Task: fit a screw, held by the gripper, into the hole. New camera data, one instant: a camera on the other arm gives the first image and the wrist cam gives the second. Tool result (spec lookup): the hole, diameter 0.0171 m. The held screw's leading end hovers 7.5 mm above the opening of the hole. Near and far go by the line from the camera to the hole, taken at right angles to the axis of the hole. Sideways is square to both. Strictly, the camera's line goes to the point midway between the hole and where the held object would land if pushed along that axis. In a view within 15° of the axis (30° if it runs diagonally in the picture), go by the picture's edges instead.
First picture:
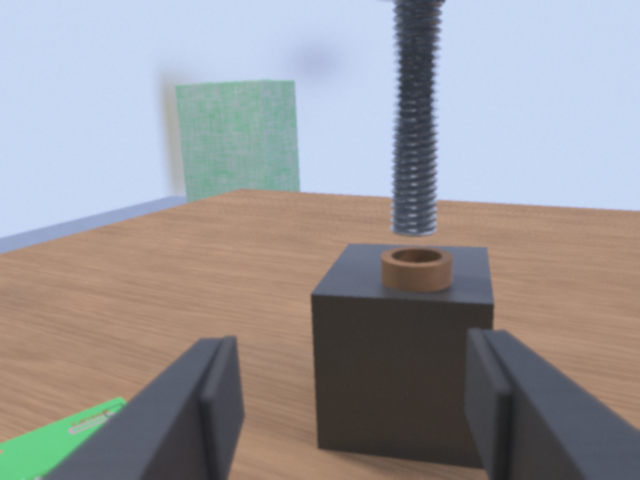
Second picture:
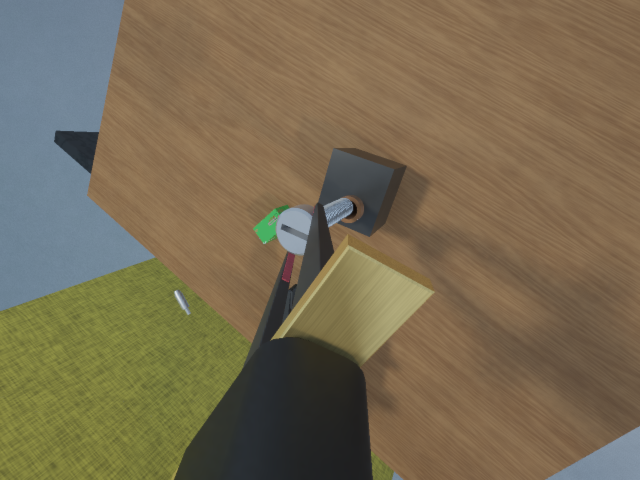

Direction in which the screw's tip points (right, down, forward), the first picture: [0.03, 0.96, 0.27]

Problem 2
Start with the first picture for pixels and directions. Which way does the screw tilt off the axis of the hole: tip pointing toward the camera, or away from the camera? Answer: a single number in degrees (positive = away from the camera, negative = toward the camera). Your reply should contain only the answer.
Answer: 1
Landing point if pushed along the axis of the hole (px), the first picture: (413, 252)
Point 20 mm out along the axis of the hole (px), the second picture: (339, 213)
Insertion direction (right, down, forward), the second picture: [0.41, -0.25, 0.88]
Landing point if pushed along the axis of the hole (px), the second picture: (347, 205)
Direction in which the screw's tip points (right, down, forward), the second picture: [0.40, -0.26, 0.88]
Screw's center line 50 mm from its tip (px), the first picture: (416, 78)
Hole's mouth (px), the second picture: (347, 209)

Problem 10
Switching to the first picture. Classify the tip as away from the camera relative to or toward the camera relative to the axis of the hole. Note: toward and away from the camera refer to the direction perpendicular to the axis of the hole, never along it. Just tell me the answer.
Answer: Away

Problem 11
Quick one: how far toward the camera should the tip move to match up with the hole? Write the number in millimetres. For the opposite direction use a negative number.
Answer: 3.7
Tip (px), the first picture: (413, 231)
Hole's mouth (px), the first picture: (416, 255)
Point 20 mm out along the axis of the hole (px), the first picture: (416, 197)
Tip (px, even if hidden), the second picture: (344, 206)
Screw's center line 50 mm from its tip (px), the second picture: (321, 219)
